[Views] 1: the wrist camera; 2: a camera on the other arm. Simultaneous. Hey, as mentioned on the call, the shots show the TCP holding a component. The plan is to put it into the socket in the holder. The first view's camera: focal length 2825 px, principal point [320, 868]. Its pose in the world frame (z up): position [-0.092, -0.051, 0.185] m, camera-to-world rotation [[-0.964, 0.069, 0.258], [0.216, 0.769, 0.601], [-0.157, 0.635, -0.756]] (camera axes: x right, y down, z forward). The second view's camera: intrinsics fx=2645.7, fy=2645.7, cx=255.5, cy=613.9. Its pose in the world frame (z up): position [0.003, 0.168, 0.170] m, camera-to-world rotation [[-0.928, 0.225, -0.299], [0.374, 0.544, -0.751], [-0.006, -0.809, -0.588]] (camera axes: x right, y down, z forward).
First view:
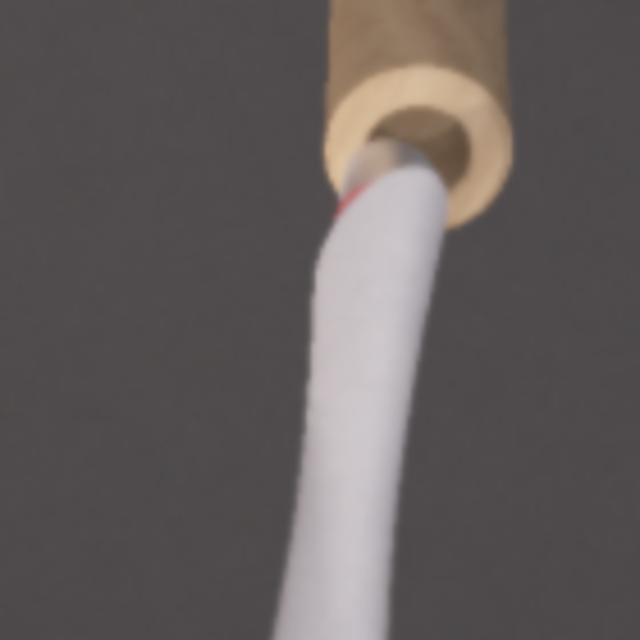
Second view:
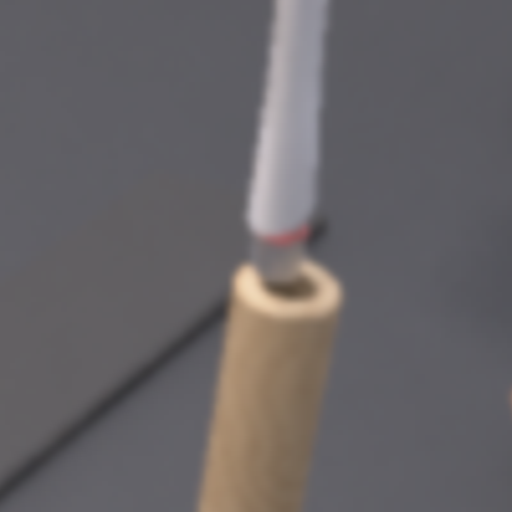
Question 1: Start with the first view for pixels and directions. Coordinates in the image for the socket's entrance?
[418, 156]

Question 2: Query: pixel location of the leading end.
[389, 177]

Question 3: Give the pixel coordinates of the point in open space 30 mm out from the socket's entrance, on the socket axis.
[422, 577]

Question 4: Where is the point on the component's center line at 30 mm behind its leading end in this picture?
[330, 620]

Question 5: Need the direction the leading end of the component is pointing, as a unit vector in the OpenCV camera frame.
[0.09, -0.71, 0.70]

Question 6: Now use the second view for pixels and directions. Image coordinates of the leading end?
[276, 267]

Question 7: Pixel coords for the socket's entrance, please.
[289, 284]

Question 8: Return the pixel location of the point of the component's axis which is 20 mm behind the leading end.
[298, 35]

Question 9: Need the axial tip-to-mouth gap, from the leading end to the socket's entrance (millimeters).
1.6 mm

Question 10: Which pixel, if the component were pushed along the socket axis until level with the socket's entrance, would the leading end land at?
[273, 284]

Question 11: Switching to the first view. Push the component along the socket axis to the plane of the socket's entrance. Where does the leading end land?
[389, 159]

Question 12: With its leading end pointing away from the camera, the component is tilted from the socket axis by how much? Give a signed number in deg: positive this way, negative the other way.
-1

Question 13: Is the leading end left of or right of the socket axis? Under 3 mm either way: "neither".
neither

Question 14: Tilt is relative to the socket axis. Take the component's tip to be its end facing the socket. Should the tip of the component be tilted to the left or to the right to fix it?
The tip should be tilted to the left.

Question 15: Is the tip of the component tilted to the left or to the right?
The tip is tilted to the right.
